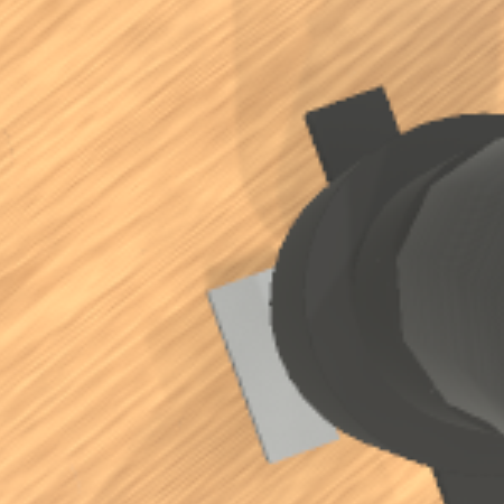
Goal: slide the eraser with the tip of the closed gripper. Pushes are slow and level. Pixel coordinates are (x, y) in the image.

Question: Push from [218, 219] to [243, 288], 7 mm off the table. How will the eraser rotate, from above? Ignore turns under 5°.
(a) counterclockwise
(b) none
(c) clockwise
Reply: b
